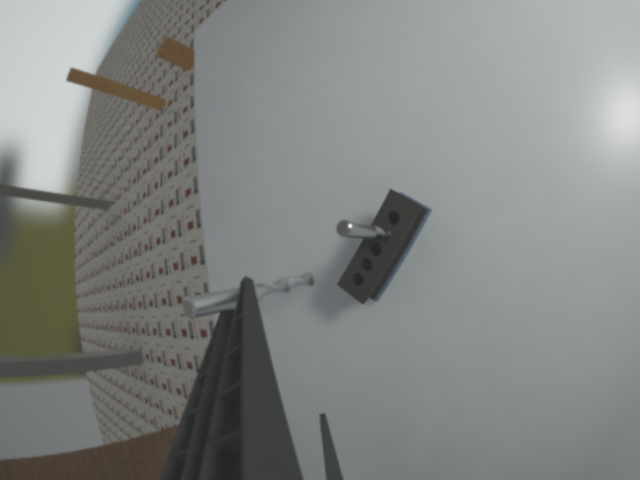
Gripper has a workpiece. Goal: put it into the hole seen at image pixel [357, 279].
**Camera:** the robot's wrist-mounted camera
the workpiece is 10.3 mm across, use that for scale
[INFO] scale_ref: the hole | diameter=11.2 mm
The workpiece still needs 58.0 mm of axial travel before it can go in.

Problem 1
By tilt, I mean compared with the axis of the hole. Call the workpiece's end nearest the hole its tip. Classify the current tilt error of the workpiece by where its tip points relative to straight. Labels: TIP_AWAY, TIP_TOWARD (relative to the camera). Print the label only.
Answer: TIP_TOWARD
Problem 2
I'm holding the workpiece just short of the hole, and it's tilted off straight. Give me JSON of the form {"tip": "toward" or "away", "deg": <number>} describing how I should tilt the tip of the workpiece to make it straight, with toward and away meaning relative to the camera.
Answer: {"tip": "away", "deg": 2}
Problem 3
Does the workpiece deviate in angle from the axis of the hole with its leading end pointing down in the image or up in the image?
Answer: up
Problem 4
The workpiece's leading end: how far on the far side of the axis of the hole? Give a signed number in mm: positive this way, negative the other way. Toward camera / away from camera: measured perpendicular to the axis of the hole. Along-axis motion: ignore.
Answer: +7
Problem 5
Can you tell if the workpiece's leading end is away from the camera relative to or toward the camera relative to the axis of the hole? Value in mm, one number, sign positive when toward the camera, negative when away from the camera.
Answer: -7
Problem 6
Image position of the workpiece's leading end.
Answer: (310, 279)
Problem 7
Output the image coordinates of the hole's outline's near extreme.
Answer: (363, 278)
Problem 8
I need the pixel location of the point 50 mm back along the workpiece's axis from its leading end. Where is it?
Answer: (260, 292)
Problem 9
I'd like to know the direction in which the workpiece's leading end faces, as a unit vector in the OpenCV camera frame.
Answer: [0.65, 0.03, 0.76]
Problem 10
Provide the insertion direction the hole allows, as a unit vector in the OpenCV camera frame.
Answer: [0.64, 0.11, 0.76]
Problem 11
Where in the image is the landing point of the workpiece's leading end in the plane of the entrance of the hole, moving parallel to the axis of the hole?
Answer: (348, 273)
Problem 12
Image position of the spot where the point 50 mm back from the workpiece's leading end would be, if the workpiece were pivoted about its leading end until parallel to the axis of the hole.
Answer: (260, 284)
